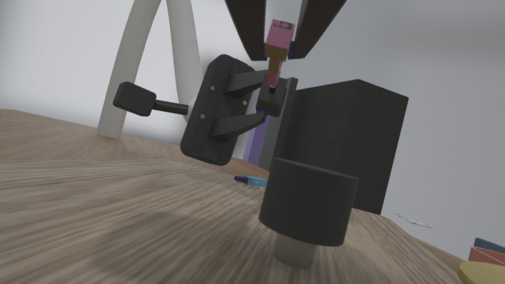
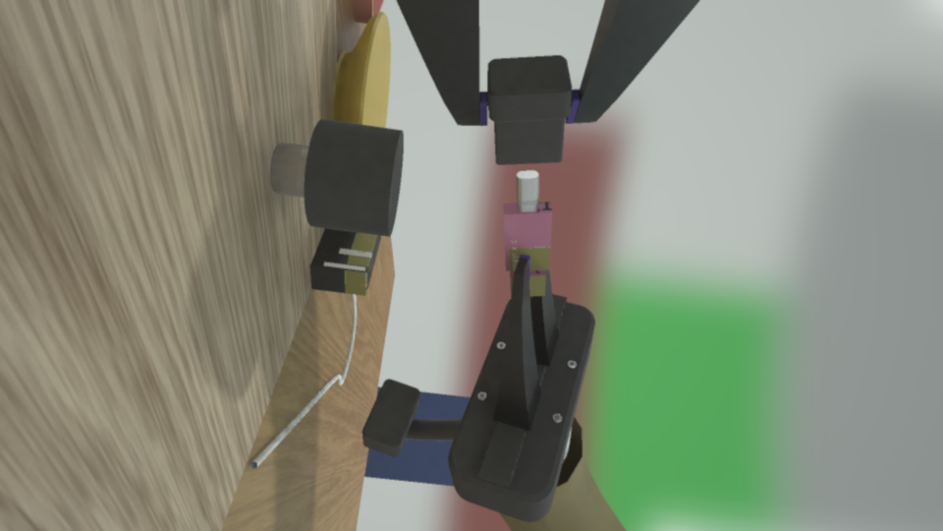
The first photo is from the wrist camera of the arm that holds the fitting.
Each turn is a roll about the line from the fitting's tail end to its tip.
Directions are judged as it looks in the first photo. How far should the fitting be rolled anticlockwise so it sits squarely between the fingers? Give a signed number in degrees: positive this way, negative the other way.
19
